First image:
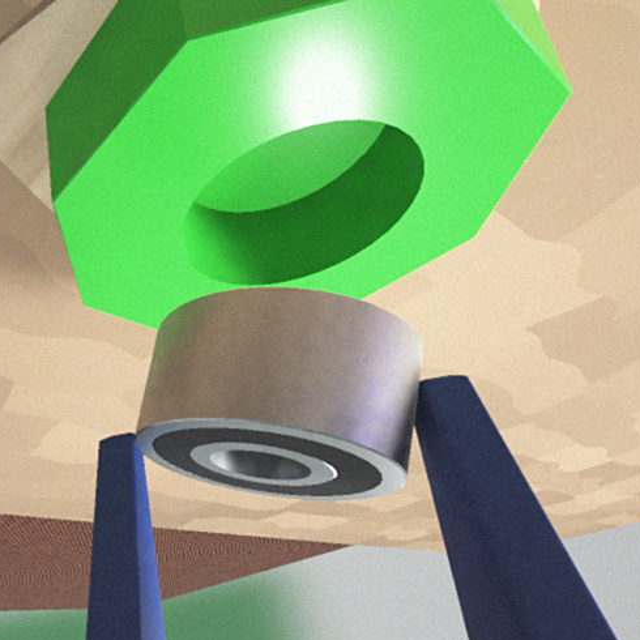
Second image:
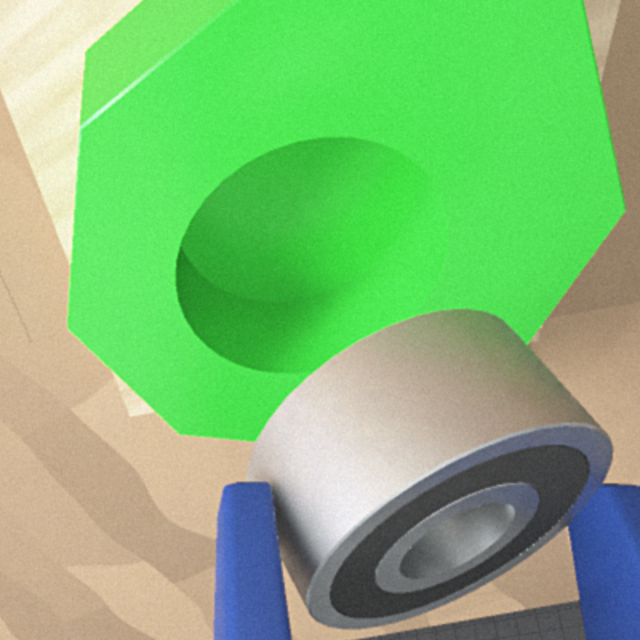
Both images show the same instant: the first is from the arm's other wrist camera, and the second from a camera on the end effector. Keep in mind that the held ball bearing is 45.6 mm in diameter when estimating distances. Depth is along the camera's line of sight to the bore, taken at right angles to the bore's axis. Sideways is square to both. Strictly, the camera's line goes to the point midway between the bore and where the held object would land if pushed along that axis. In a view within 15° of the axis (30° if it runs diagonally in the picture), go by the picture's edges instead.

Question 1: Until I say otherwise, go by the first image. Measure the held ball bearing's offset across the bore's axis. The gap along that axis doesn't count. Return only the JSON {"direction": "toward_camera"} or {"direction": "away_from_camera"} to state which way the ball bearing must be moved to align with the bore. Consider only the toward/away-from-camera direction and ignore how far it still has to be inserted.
{"direction": "away_from_camera"}
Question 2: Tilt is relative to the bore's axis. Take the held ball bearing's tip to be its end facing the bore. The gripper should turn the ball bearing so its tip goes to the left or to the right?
So the tip goes to the left.
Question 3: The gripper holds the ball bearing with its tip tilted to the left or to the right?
The tip is tilted to the right.
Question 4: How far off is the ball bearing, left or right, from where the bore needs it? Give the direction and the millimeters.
7.8 mm left
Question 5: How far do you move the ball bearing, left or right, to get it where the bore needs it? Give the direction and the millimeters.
7.8 mm right
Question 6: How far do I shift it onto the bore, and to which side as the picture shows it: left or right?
7.8 mm to the right
